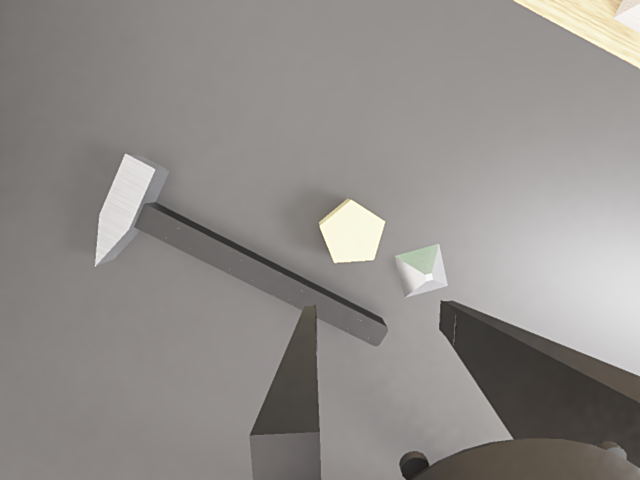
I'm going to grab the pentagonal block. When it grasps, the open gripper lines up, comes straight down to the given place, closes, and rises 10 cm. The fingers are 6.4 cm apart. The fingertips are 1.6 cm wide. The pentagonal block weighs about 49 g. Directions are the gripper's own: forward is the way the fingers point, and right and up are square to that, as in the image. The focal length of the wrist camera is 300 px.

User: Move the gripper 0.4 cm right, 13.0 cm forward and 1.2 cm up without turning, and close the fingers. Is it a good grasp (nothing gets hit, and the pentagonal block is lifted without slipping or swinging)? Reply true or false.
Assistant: true
